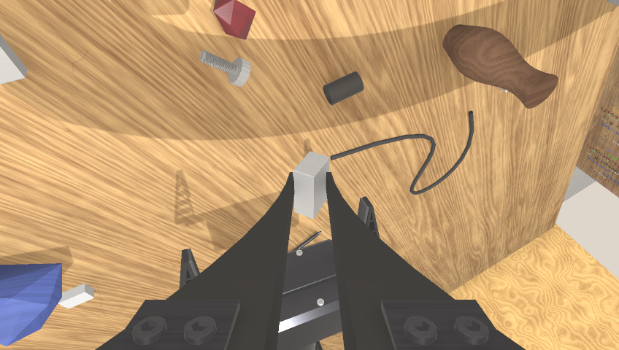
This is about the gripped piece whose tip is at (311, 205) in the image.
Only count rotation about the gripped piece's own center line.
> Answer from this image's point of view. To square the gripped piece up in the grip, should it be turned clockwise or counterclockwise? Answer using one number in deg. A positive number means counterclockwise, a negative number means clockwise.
26.8

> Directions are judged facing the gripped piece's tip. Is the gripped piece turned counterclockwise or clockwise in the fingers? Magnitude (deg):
26.8 deg counterclockwise
